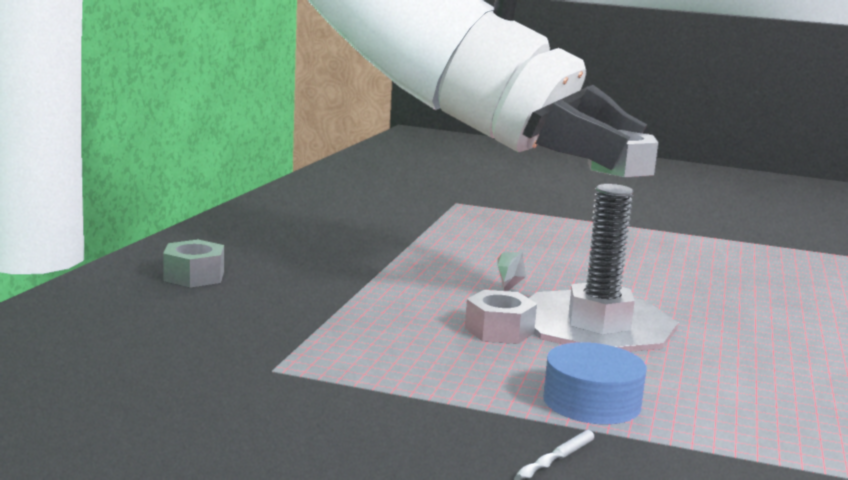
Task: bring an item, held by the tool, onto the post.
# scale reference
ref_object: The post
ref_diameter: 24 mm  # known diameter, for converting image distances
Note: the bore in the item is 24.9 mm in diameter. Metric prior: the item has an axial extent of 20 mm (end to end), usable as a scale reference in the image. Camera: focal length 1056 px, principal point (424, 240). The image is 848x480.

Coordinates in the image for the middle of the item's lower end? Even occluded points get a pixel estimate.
(620, 168)
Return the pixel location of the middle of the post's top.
(614, 188)
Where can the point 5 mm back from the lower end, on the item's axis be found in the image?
(621, 161)
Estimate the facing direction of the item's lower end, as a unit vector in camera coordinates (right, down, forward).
[-0.06, 0.95, 0.29]
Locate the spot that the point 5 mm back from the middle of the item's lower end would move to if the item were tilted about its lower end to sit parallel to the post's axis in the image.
(621, 161)
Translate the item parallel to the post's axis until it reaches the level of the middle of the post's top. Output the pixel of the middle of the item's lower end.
(617, 188)
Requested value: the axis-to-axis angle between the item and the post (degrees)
0°
